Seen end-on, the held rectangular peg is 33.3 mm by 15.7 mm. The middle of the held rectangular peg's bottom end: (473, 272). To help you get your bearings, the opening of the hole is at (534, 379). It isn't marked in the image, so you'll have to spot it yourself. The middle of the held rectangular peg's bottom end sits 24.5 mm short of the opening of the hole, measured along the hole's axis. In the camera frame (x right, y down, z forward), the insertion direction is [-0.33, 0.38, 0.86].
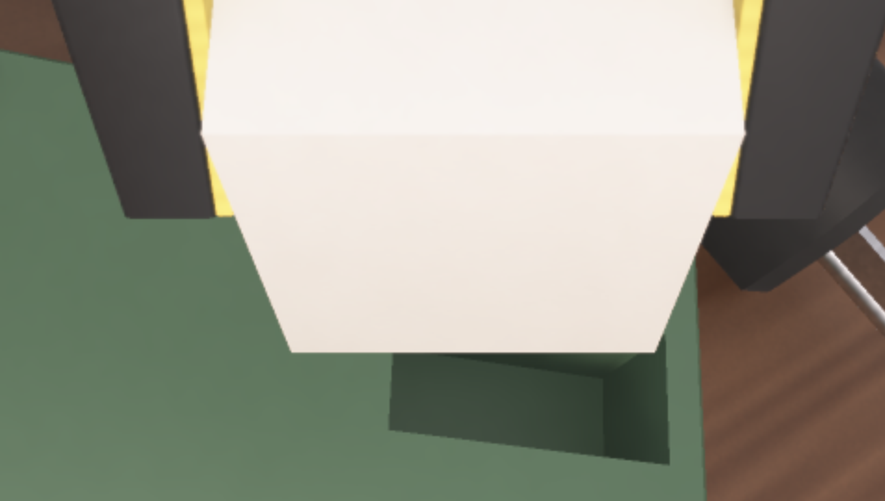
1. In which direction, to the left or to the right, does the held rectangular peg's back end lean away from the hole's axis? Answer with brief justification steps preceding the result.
Leading end at (473, 272)
30 mm back along its center line: (473, 119)
If it were straight, that would be at (607, 124)
The difference has a component of 127.6 px to the left
At about 12.86 px/mm, that's 127.6 / 12.86 = 9.9 mm
Its back end leans asin(9.9 / 30) = 19° that way, so its leading end points to the right
Final answer: left
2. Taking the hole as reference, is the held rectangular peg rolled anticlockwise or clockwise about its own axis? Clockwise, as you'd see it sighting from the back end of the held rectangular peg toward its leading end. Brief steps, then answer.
Across its leading end, its midline runs from (295, 272) to (650, 272)
Matched to the hole, that would run from (296, 266) to (650, 277)
So it's rolled about 2° anticlockwise
Final answer: anticlockwise
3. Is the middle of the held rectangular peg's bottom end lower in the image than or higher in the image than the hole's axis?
higher
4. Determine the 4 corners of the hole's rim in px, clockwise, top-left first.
(396, 291), (665, 334), (669, 465), (388, 430)
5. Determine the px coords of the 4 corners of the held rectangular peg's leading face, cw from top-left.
(300, 196), (645, 196), (654, 352), (291, 352)
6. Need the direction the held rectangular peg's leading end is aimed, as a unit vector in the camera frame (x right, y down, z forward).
[0.00, 0.38, 0.92]
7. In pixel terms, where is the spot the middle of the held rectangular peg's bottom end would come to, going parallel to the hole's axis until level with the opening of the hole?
(399, 353)
